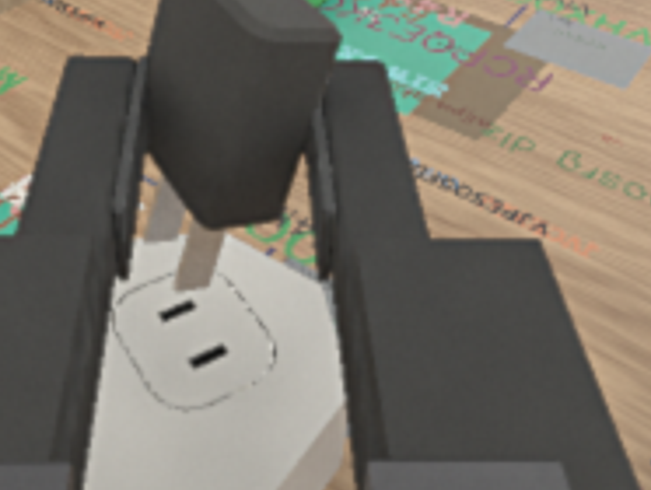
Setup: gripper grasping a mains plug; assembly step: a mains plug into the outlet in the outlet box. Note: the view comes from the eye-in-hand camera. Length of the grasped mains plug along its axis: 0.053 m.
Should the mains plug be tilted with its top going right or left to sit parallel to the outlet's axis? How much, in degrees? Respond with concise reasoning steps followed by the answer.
Bottom at (174, 264)
30 mm back along its center line: (217, 116)
If it were straight, that would be at (170, 124)
The difference has a component of 46.9 px right
At about 6.43 px/mm, that's 46.9 / 6.43 = 7.3 mm
Its top leans asin(7.3 / 30) = 14° that way, so its bottom points left
Answer: 14 degrees left

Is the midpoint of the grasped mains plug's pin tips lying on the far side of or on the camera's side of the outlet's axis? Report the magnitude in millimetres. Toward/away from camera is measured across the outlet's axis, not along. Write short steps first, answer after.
Bottom at (174, 264), outlet at (192, 332)
Gap along the axis ≈ 24.6 mm
Pushed straight in, it lands at (176, 357)
Its miss has a component of 23.9 px towards the camera
Scale that way ≈ 4.27 px/mm
Offset = 23.9 / 4.27 = 5.6 mm
Answer: 5.6 mm to the camera's side

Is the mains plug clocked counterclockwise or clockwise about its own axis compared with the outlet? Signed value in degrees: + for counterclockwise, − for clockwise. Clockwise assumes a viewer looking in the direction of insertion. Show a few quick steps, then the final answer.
Across its bottom, its midline runs from (158, 266) to (190, 261)
Matched to the outlet, that would run from (158, 267) to (190, 261)
So it's rolled about 2° clockwise
Answer: -2

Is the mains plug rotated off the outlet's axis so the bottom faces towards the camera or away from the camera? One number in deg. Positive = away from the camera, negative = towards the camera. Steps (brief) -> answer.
If it were straight, the mains plug would be seen about 44° from end-on
It's seen about 52° from end-on
Its top leans 52 - 44 = 8° away from the camera, so its bottom points towards the camera
Answer: -8

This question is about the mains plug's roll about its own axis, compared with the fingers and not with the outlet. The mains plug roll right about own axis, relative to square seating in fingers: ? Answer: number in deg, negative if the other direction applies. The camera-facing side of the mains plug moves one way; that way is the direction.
+29
